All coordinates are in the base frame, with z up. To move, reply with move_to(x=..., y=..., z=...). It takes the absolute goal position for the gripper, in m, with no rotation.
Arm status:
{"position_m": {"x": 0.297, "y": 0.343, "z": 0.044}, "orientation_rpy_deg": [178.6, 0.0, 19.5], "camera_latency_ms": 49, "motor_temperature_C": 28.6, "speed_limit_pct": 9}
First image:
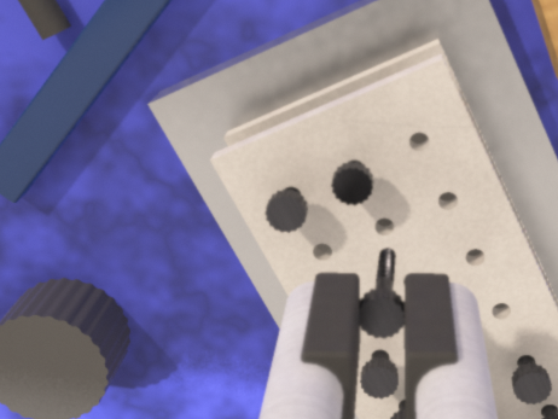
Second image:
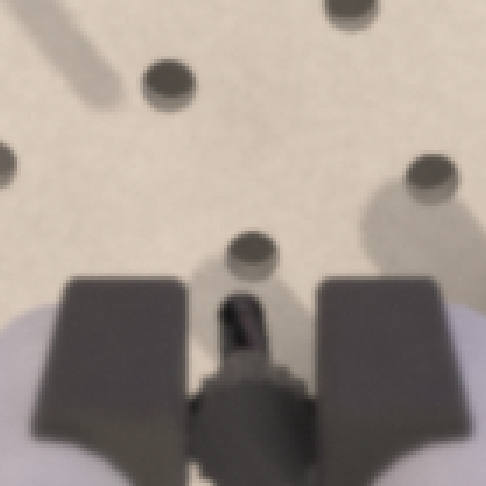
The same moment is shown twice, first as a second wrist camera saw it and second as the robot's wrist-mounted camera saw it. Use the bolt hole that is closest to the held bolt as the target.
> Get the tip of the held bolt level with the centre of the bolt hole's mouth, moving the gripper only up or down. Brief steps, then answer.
Now at {"x": 0.297, "y": 0.343, "z": 0.044}
Move by {"x": 0.000, "y": 0.000, "z": -0.010}
x: 0.297 + 0.000 = 0.297
y: 0.343 + 0.000 = 0.343
z: 0.044 - 0.010 = 0.034
Final answer: move_to(x=0.297, y=0.343, z=0.034)
